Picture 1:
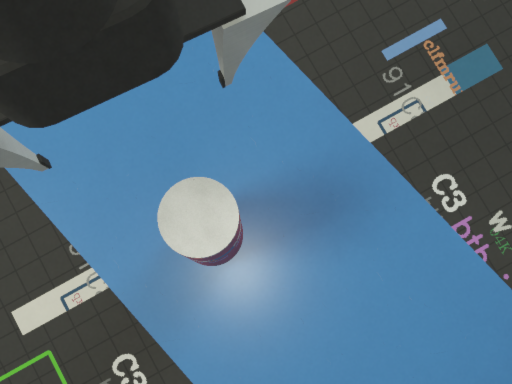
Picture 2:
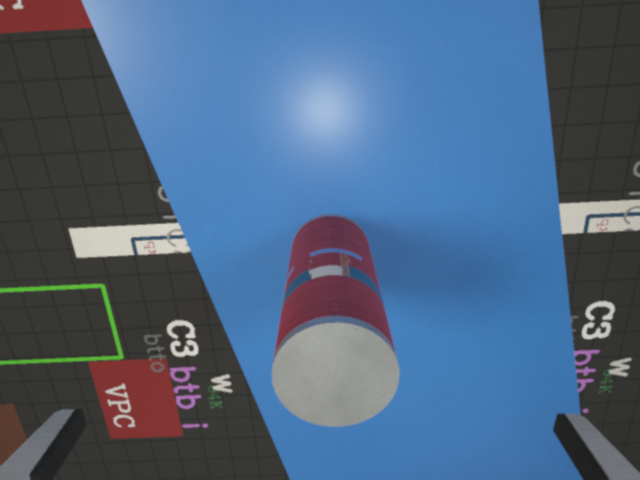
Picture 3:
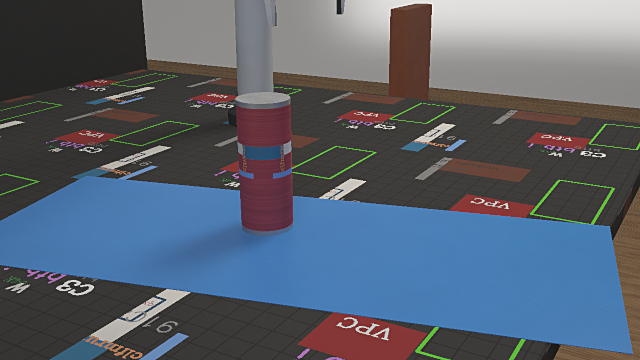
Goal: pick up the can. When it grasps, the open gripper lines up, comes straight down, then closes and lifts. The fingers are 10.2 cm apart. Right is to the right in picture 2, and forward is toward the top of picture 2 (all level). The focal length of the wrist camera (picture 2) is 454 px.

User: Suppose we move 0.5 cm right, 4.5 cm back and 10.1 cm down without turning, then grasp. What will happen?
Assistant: It's held firmly, and lifts cleanly.
